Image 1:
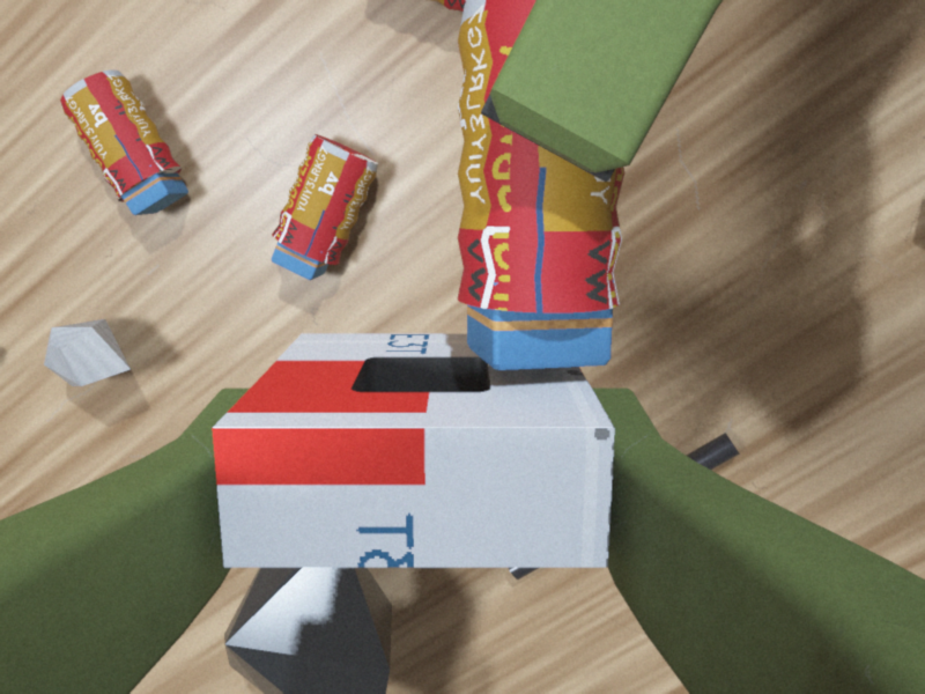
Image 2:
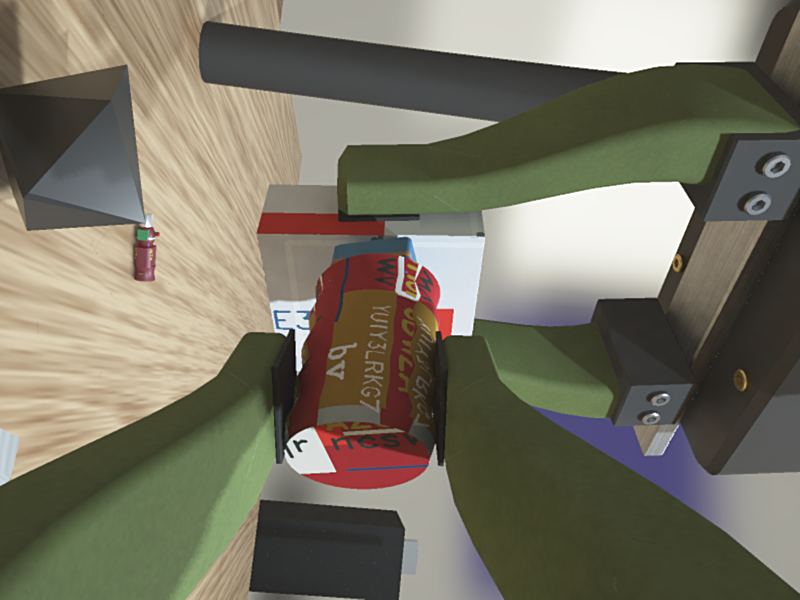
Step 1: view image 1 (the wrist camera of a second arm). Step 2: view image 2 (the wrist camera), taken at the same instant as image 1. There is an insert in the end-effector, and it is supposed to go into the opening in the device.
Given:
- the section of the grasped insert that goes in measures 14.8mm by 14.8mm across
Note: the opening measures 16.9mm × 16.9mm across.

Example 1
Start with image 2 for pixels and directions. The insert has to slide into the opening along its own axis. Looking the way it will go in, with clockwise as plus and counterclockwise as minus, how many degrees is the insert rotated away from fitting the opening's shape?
-12°
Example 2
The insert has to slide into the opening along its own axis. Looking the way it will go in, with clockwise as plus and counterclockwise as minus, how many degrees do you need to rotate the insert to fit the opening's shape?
+12°
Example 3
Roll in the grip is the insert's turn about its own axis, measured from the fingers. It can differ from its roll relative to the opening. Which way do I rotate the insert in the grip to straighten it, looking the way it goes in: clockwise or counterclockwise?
clockwise
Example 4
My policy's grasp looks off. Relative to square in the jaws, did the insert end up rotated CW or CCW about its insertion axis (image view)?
CCW
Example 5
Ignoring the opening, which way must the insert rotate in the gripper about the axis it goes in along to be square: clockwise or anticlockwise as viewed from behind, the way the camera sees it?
clockwise
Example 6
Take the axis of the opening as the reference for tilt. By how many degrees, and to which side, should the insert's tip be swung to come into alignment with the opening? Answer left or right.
3 degrees, left
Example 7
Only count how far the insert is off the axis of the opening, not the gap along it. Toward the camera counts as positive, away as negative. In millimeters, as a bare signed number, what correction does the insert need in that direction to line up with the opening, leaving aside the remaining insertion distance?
-14
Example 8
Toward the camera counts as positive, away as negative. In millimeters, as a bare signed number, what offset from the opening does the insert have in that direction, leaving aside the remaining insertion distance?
14
